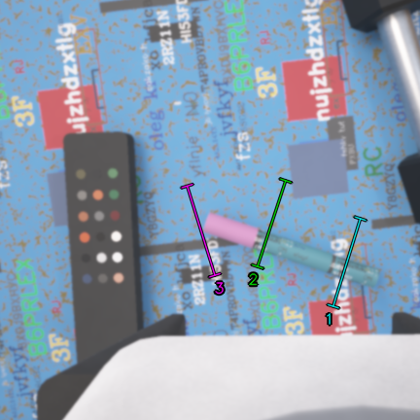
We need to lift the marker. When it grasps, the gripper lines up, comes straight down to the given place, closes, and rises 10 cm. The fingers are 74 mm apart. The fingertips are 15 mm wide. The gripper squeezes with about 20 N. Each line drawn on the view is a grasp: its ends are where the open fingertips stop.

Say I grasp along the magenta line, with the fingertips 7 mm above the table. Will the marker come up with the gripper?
No
